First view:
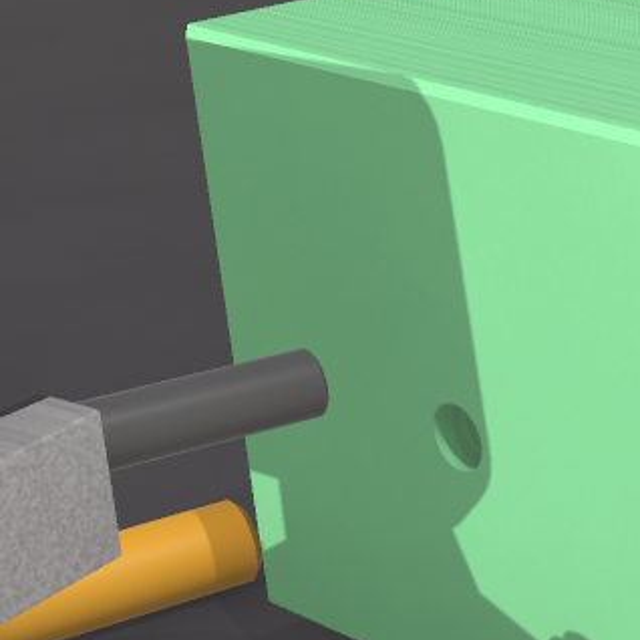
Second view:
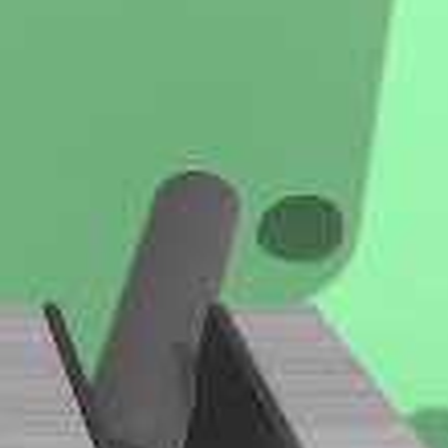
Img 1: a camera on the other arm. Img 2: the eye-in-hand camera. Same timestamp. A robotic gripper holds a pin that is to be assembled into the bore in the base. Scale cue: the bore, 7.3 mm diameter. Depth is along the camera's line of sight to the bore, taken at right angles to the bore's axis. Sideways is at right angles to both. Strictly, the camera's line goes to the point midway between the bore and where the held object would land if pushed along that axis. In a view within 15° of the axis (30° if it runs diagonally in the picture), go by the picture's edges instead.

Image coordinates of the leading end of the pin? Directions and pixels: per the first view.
x=314, y=381
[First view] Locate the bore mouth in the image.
x=457, y=437
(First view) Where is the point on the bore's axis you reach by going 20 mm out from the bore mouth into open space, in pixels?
x=291, y=503
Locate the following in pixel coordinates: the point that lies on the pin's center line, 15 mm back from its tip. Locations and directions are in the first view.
x=166, y=418
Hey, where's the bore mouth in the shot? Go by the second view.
x=300, y=232
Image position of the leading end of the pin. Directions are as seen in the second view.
x=195, y=207
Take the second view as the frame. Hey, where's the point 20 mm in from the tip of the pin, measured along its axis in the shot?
x=160, y=326
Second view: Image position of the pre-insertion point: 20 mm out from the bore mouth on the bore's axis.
x=335, y=354
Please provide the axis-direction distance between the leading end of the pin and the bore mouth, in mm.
8.5 mm
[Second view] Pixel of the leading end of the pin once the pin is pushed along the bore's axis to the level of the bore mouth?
x=187, y=161
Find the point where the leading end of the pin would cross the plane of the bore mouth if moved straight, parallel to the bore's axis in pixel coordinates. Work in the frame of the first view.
x=383, y=357
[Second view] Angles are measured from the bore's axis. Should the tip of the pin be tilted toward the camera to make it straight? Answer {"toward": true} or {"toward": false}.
{"toward": true}
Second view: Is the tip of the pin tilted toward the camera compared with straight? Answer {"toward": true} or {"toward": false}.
{"toward": false}
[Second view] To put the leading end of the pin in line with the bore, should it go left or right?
right
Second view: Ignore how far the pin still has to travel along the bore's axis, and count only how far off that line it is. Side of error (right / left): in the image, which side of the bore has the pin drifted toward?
Left
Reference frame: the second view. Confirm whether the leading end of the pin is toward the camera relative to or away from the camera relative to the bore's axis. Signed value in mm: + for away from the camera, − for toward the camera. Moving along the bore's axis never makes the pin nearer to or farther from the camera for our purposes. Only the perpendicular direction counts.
-9.5
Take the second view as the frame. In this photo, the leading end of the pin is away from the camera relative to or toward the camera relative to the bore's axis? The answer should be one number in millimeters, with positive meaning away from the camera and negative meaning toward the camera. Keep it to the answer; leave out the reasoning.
-9.5
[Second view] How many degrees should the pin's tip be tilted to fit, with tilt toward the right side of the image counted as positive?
-11°
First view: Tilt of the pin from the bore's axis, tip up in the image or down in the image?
down
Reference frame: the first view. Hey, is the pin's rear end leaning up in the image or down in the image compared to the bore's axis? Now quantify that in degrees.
up, 6°
